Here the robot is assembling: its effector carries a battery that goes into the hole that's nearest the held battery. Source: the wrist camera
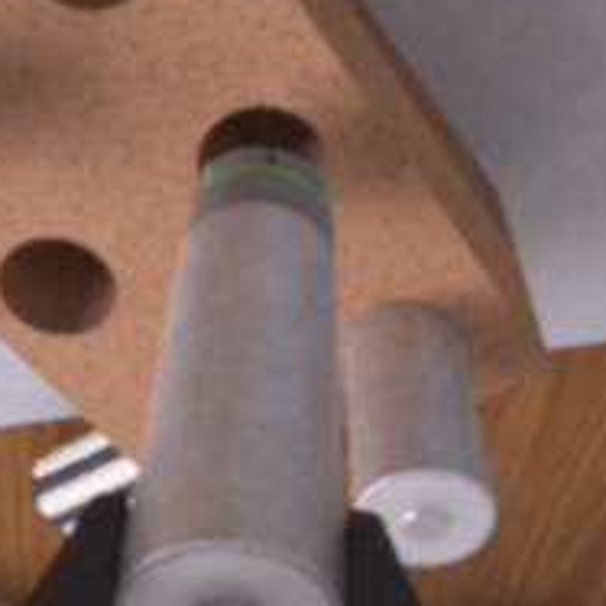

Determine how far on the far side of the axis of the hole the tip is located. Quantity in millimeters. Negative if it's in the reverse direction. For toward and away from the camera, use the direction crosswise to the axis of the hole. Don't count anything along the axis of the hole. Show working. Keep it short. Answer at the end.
Tip at [260, 208], hole at [263, 166]
Gap along the axis ≈ 16.4 mm
Pushed straight in, it lands at [265, 154]
Its miss has a component of 11.7 px towards the camera
Scale that way ≈ 5.45 px/mm
Offset = 11.7 / 5.45 = 2.1 mm
Answer: -2.1
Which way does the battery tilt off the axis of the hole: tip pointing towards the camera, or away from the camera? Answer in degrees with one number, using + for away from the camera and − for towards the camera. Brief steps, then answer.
Tip at [260, 208]
50 mm back along its center line: [241, 457]
If it were straight, that would be at [241, 457]
The difference has a component of 0.0 px towards the camera
At about 6.72 px/mm, that's 0.0 / 6.72 = 0.0 mm
Its rear end leans asin(0.0 / 50) = 0° that way
Answer: 0
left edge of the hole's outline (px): [196, 161]
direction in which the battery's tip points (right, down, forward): [0.03, -0.56, 0.82]
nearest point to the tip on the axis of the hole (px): [258, 220]
